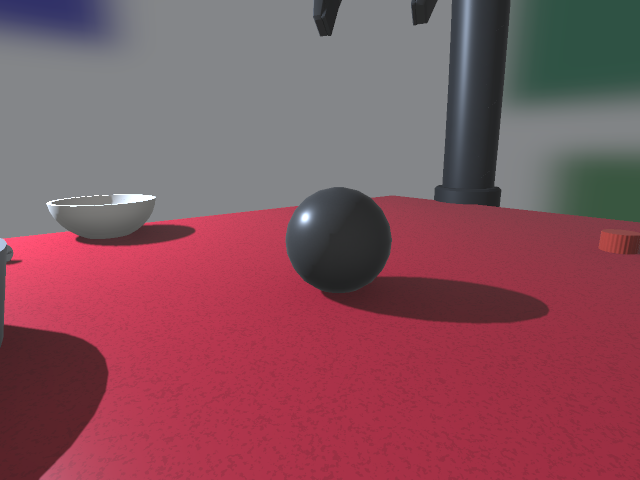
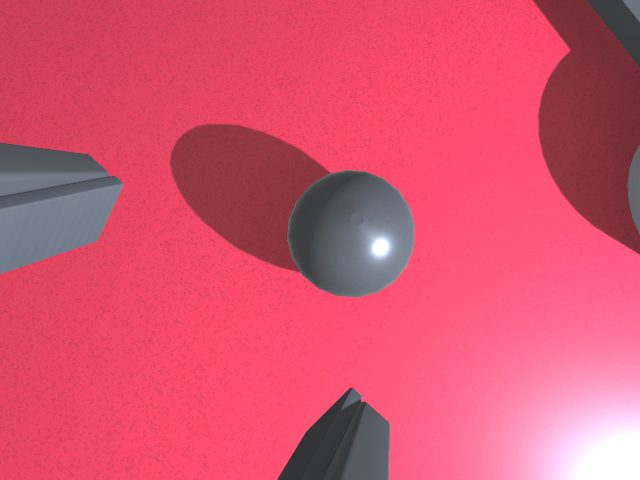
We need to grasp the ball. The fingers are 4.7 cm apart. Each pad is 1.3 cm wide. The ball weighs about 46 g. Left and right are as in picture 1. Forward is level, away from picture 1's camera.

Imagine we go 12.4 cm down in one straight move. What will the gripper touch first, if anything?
Nothing
